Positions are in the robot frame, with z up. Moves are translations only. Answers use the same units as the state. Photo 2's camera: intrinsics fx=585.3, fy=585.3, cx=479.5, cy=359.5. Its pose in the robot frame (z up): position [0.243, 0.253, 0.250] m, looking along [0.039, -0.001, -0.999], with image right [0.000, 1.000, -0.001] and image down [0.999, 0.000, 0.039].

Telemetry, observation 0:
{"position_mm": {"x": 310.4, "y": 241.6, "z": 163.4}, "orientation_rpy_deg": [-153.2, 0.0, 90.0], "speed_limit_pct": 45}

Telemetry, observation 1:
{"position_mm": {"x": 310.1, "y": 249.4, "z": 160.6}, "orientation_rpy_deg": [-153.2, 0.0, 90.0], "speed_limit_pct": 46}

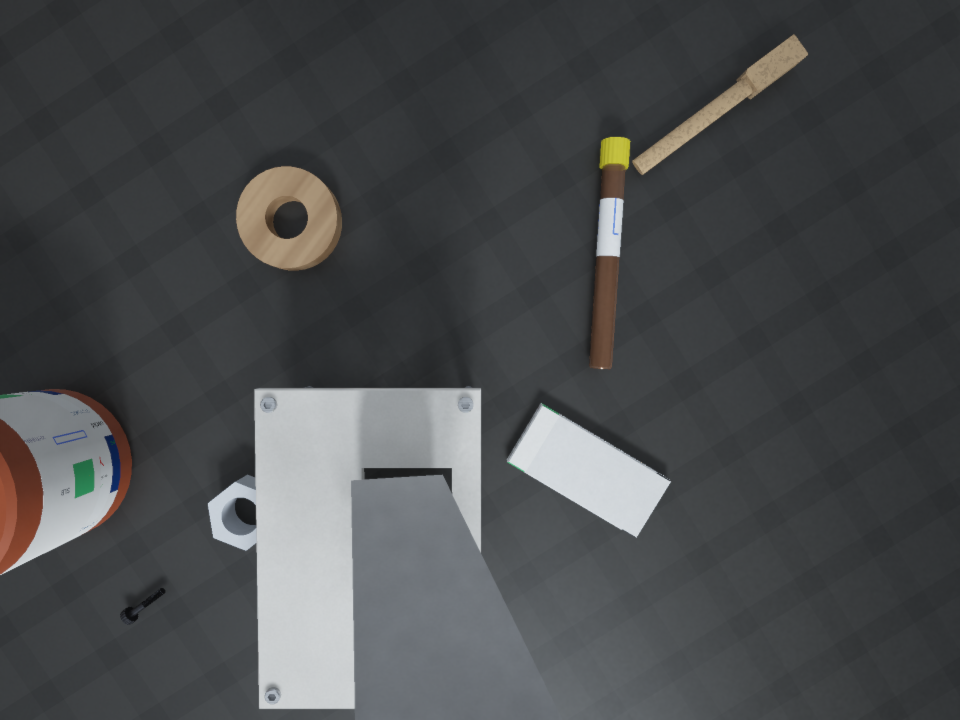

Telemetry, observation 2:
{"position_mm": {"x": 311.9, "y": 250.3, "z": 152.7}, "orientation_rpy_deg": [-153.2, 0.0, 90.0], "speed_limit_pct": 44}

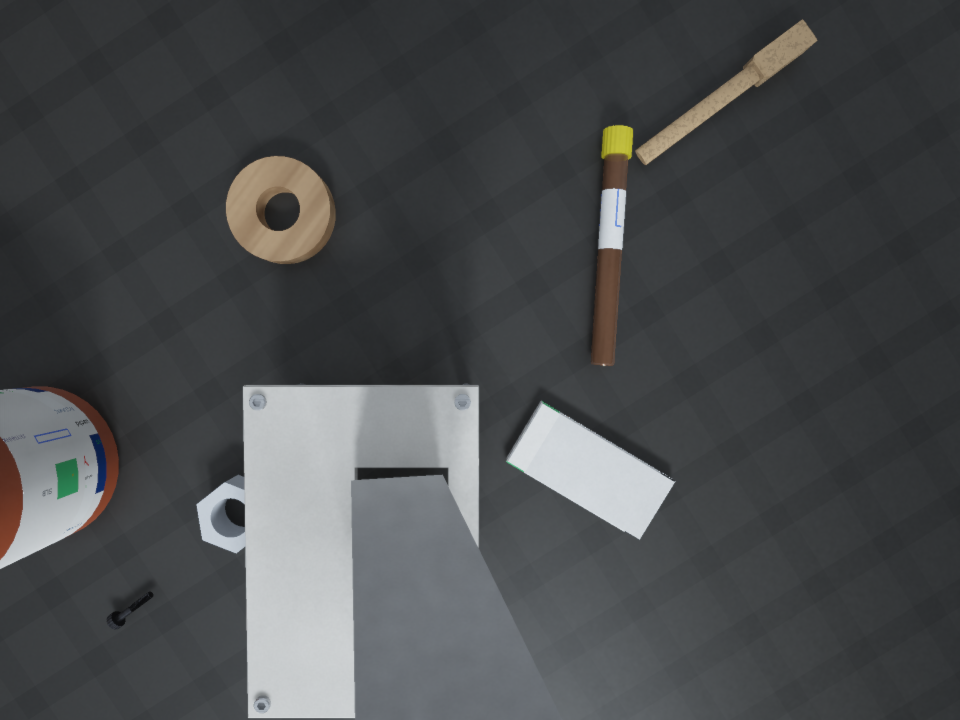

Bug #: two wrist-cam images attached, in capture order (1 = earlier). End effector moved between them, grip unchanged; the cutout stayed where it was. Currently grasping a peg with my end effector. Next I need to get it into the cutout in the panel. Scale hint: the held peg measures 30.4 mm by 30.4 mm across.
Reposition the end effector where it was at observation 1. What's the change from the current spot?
{"x": -1.8, "y": -0.9, "z": 7.9}

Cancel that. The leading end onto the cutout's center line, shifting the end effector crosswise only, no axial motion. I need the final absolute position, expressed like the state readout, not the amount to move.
{"x": 311.1, "y": 250.9, "z": 152.7}

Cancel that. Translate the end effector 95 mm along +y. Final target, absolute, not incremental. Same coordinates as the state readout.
{"x": 311.9, "y": 345.3, "z": 152.7}
